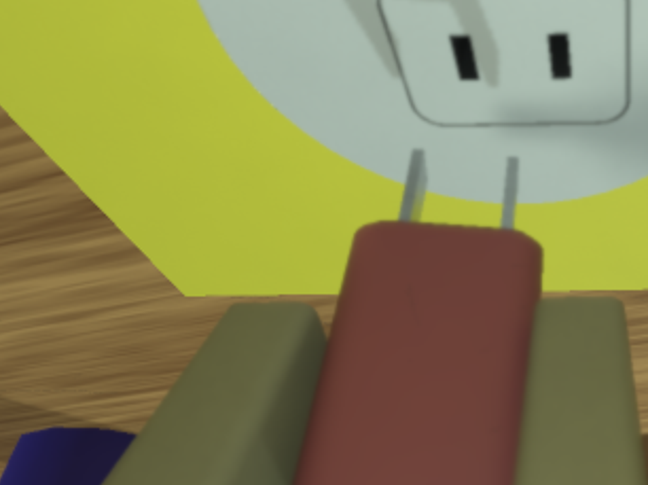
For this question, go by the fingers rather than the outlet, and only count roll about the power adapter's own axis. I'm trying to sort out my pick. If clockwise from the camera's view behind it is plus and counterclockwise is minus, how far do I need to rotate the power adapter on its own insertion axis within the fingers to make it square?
-8.4°
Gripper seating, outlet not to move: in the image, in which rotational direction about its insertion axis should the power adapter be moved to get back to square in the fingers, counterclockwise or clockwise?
Counterclockwise
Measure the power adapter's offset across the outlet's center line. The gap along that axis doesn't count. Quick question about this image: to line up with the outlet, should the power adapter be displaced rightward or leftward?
It should be displaced rightward.
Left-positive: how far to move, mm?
-4.1 mm
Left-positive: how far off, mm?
4.1 mm
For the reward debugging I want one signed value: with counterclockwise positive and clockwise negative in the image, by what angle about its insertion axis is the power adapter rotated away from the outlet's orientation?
-8.4°
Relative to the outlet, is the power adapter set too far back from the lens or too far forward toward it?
Too far back from the lens, 12.8 mm.
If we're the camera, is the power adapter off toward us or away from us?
away from us
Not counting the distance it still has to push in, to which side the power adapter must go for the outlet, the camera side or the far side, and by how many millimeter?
To the camera side, 12.8 mm.
